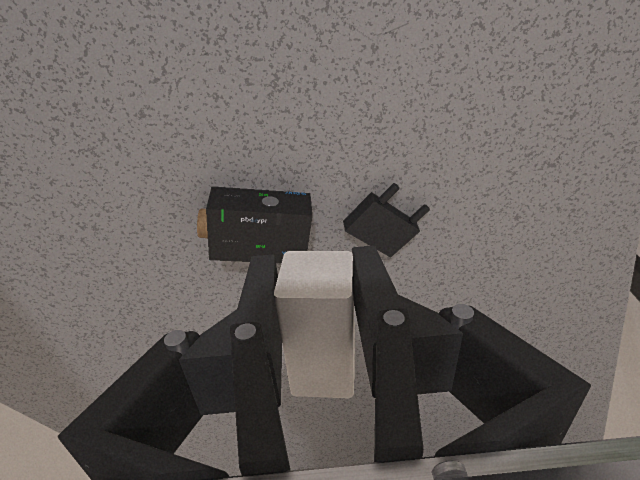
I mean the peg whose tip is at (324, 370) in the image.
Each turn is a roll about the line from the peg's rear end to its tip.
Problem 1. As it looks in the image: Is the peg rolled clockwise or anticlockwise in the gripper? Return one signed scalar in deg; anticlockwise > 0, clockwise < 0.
-8.7
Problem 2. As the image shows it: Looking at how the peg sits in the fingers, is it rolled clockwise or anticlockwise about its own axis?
Clockwise
